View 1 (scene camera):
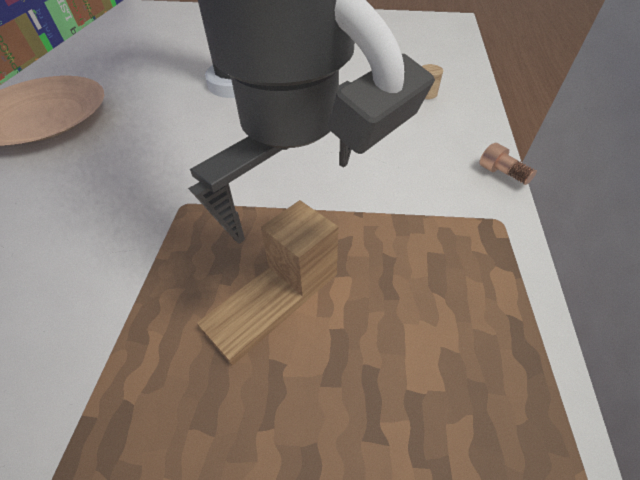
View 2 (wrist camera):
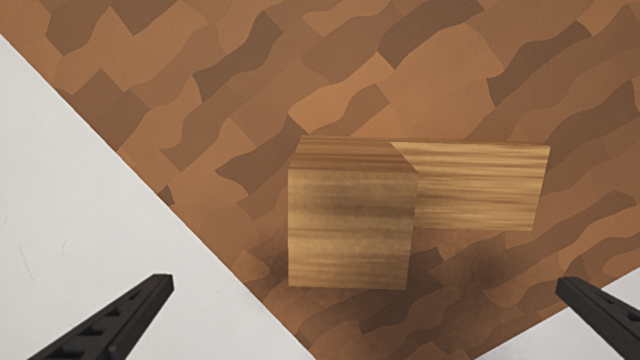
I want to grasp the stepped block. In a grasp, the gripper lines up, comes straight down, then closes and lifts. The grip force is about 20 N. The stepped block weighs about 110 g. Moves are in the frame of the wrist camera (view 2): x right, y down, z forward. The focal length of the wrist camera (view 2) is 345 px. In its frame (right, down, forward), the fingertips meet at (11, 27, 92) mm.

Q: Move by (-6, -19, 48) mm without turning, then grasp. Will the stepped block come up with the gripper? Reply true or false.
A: true
